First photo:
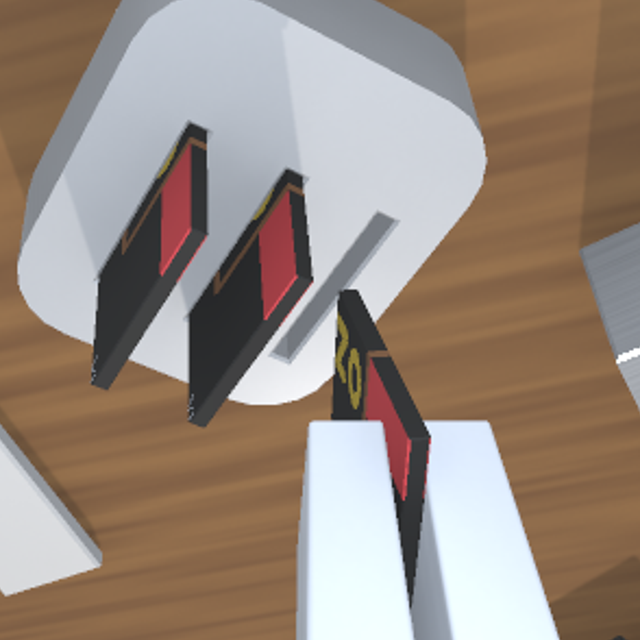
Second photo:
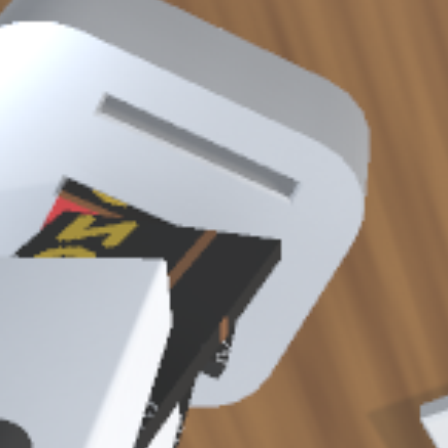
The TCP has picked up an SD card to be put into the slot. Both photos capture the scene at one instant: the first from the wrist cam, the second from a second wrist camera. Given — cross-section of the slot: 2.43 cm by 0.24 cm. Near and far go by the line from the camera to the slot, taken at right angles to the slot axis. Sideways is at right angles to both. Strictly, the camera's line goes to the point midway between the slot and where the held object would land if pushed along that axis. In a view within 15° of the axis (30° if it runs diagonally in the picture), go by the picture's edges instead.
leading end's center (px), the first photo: (341, 385)
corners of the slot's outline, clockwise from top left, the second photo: (106, 96), (298, 184), (289, 199), (98, 113)
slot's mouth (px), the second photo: (199, 149)
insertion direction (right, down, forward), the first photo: [0.00, -0.74, 0.68]
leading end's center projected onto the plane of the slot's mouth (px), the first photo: (330, 292)
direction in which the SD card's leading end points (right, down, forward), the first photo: [-0.10, -0.56, 0.82]
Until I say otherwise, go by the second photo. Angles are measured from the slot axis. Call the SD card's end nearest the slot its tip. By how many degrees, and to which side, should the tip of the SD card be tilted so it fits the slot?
14° to the left
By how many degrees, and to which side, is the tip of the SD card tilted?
14° to the right
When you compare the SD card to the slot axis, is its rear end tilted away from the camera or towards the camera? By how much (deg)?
1° towards
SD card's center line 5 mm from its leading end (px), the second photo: (150, 255)
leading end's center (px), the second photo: (171, 232)
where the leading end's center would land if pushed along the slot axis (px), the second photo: (200, 149)
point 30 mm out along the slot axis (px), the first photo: (351, 463)
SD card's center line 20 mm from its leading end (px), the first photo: (380, 478)
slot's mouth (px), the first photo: (331, 291)
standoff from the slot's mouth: 17.2 mm
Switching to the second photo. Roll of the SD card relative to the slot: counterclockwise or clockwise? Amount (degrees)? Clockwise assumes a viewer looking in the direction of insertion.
28° counterclockwise
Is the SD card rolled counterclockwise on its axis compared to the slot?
yes
